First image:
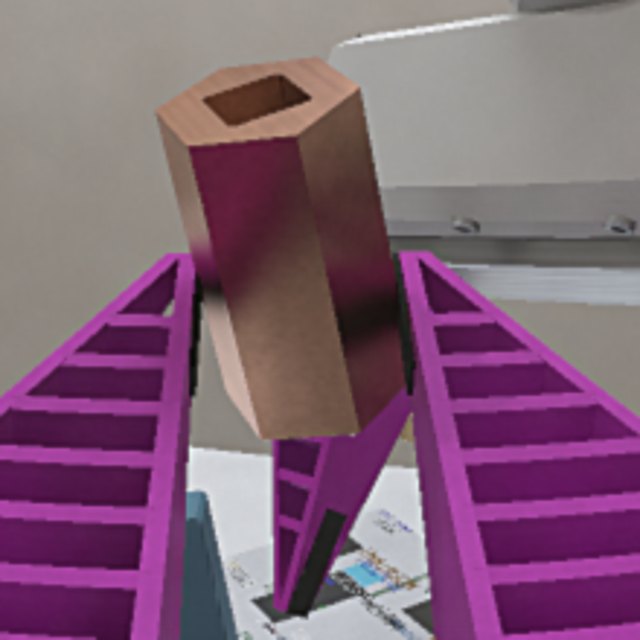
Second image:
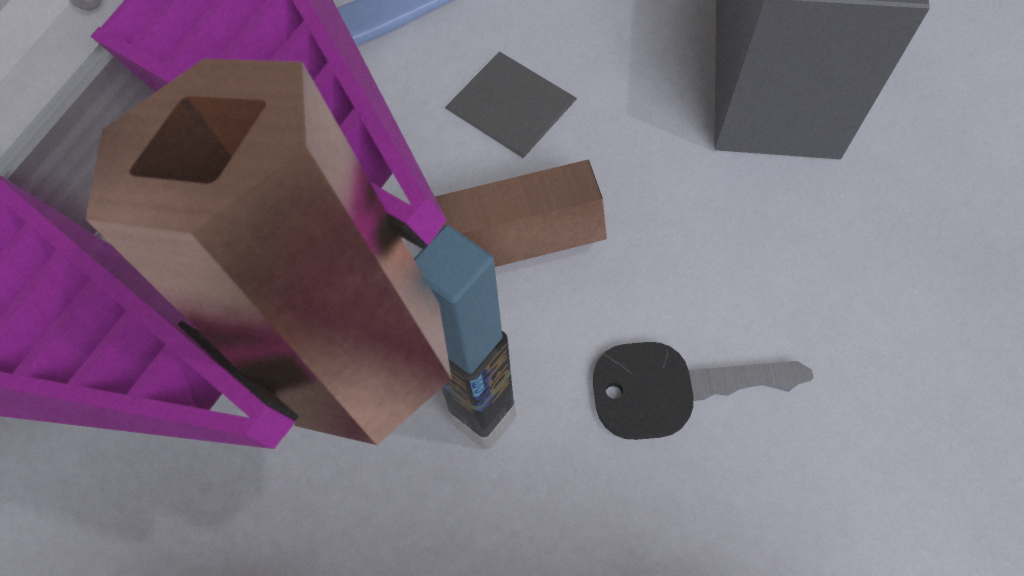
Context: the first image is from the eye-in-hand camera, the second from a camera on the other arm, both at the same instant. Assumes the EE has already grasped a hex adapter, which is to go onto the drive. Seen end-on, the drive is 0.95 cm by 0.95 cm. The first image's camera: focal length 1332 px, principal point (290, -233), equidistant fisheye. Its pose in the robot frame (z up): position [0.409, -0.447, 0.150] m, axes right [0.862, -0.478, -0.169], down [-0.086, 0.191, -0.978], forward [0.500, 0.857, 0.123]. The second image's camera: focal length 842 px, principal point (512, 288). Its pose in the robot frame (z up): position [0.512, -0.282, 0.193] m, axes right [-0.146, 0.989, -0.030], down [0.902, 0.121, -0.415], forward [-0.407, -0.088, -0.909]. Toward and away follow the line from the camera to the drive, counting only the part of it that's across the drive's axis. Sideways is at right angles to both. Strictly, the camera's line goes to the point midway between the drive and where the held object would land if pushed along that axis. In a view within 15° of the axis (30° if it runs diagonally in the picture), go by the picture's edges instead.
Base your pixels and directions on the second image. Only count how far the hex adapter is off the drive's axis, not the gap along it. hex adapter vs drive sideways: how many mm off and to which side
14.6 mm, left
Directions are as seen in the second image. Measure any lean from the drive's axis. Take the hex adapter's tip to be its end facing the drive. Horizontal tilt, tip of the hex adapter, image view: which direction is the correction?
Left
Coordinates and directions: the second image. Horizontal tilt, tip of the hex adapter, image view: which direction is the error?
Right
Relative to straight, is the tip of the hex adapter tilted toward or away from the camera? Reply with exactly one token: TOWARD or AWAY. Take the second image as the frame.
TOWARD
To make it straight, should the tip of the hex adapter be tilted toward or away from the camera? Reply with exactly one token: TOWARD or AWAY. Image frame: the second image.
AWAY
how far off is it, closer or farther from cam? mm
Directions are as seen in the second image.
closer, 15.5 mm
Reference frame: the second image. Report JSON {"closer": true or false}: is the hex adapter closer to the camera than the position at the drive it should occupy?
{"closer": true}
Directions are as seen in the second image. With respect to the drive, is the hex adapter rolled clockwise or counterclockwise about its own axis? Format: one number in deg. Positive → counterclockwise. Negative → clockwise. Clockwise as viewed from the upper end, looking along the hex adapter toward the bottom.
21
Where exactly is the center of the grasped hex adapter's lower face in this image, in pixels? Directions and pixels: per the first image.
(319, 387)
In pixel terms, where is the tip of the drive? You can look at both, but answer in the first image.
(164, 507)
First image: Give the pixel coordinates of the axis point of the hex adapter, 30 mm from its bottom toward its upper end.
(272, 177)
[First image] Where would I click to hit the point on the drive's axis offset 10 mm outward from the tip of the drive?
(148, 433)
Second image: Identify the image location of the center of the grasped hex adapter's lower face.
(370, 364)
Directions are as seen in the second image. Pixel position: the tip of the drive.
(449, 261)
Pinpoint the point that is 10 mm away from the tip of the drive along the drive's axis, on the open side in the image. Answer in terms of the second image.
(442, 228)
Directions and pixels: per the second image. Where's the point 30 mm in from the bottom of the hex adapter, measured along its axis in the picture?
(252, 209)
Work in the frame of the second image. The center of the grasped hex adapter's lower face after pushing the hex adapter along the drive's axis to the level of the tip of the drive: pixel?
(384, 391)
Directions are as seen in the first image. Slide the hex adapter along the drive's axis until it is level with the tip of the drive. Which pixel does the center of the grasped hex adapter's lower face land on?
(334, 467)
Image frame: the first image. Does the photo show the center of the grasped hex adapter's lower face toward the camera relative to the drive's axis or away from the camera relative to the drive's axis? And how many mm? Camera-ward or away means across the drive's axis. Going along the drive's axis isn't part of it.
away, 3.1 mm
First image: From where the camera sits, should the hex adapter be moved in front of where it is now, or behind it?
in front
